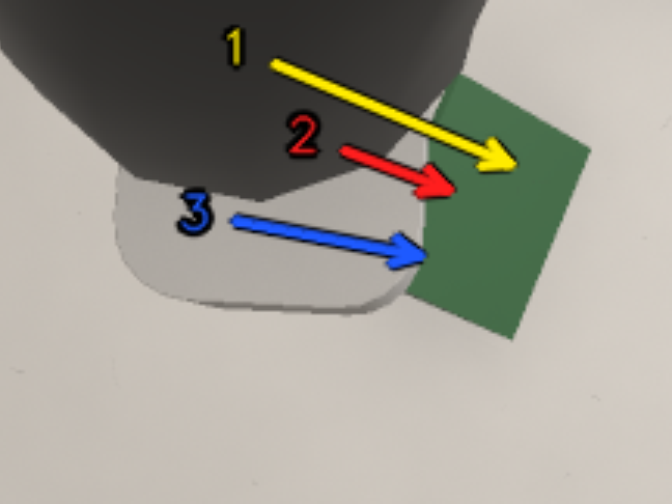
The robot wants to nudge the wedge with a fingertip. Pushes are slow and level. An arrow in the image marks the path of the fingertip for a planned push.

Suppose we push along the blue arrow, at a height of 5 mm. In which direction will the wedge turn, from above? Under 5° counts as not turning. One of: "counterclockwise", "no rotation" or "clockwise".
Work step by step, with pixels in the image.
The push goes from [236, 220] to [419, 255].
In the image, it goes mostly right.
The center of mass is at [463, 201].
The push's line passes below the center of mass.
Pushing right, below the center of mass, turns it counterclockwise.
Answer: counterclockwise
